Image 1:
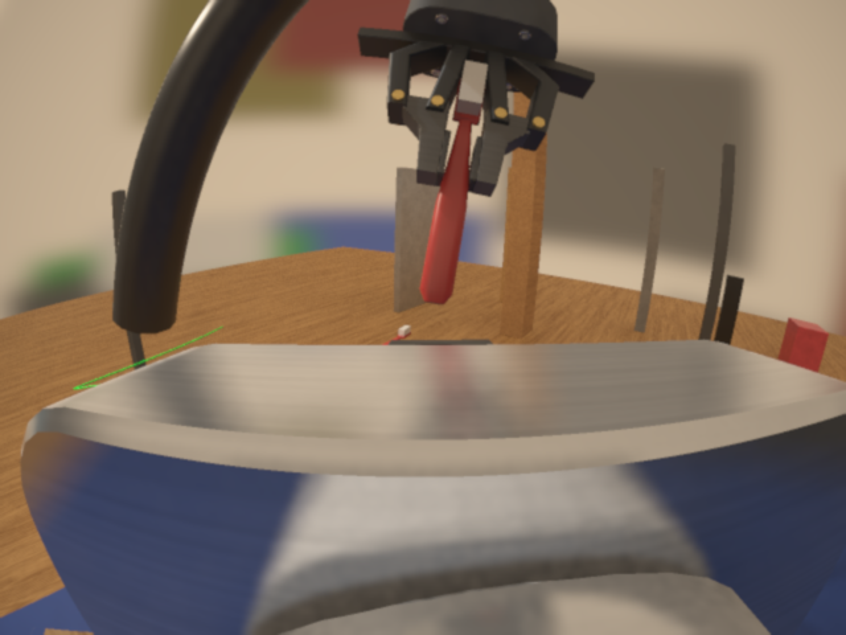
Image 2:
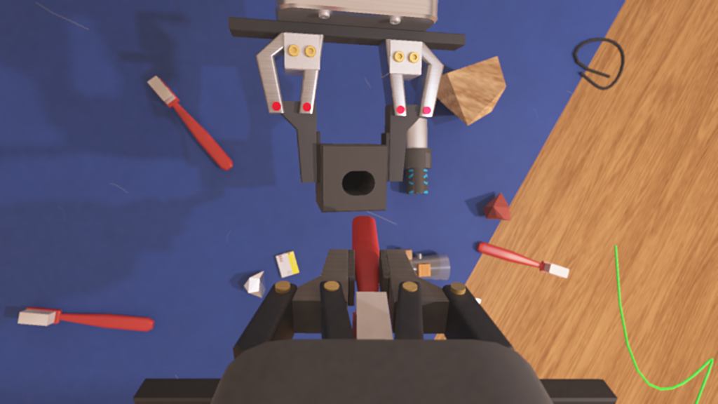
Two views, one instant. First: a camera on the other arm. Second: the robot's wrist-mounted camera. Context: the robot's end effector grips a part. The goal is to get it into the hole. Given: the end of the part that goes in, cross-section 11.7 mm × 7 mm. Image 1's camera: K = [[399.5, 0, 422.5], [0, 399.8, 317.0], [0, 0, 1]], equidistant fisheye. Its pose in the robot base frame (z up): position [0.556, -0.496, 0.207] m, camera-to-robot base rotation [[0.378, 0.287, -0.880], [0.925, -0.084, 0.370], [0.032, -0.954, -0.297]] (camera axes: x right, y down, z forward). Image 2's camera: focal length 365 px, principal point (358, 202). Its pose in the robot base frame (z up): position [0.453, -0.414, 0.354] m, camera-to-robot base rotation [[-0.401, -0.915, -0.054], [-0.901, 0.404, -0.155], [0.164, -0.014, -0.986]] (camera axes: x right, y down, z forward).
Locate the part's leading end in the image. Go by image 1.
(434, 303)
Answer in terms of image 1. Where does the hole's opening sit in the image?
(435, 347)
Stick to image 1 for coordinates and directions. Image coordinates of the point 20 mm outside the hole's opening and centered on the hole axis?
(435, 283)
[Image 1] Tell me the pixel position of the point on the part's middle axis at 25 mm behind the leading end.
(446, 235)
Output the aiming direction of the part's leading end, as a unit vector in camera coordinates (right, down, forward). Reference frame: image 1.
[-0.18, 0.98, -0.09]
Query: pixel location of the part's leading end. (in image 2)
(363, 219)
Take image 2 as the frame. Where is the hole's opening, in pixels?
(358, 183)
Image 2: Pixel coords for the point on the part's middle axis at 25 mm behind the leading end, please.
(364, 242)
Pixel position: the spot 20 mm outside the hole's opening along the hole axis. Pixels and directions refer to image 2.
(366, 188)
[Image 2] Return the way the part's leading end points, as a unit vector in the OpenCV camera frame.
[-0.02, -0.37, 0.93]
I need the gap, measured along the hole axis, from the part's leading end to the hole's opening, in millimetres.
12.5
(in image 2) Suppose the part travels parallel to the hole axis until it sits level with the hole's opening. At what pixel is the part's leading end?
(358, 214)
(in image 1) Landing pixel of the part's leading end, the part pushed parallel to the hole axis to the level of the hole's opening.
(434, 338)
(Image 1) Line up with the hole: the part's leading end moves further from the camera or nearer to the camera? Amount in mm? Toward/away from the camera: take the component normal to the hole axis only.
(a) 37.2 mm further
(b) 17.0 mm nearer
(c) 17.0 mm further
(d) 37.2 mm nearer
b
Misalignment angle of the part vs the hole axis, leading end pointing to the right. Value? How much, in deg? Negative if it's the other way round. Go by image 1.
-10
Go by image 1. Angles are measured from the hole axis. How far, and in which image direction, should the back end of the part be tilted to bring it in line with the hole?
10° to the left
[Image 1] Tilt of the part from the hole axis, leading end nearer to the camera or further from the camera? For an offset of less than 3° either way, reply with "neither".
Nearer
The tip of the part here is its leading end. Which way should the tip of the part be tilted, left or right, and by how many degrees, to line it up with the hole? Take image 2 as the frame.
Left, 10 degrees
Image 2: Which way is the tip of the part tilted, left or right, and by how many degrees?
Right, 10 degrees
